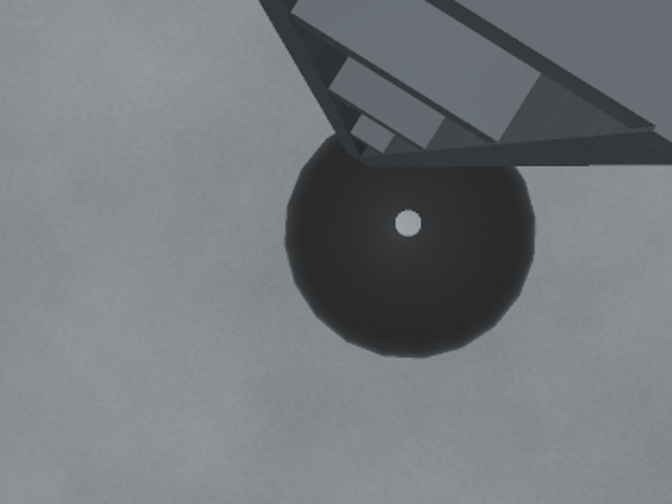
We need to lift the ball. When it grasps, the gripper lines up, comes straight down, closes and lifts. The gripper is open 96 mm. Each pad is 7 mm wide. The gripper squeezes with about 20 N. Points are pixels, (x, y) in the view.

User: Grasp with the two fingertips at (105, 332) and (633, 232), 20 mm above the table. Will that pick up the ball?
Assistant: Yes
